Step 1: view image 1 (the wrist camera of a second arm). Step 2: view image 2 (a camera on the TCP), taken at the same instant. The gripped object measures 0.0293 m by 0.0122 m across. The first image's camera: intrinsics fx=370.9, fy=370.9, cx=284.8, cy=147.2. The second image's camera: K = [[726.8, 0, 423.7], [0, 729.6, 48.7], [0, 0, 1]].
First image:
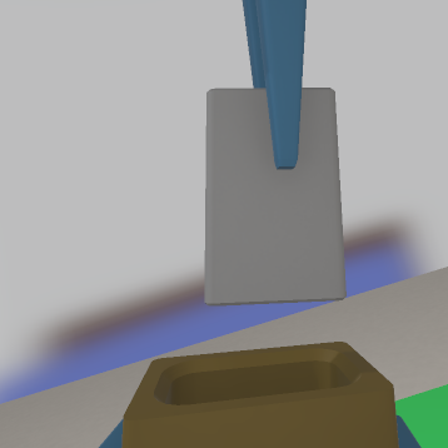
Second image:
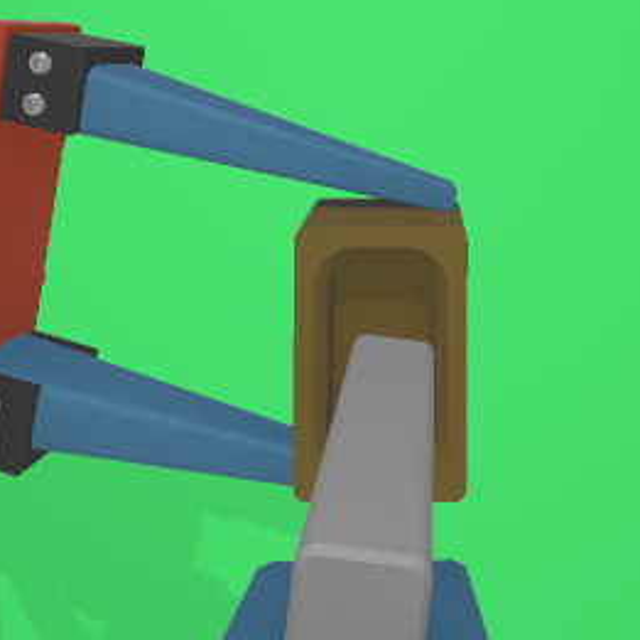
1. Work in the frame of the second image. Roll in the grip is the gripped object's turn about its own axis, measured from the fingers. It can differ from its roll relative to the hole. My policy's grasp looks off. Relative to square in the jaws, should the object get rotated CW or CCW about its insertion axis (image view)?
CCW
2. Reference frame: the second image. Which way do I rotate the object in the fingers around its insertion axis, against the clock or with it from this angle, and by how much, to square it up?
Against the clock, 6°
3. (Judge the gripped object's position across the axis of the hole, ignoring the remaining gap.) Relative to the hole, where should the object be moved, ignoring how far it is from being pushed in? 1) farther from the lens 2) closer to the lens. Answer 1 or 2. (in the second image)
2
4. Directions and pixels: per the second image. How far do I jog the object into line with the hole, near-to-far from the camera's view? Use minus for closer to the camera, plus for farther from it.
-3.9 mm
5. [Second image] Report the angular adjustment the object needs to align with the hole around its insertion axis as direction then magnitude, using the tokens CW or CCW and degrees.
CCW 7
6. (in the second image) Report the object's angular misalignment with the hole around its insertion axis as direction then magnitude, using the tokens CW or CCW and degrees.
CW 7
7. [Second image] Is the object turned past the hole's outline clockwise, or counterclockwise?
clockwise
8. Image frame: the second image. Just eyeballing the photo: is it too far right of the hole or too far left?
It's too far right.
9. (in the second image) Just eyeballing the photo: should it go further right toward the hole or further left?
It should go further left.
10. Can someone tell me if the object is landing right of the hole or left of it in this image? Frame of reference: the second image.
It's landing right of it.
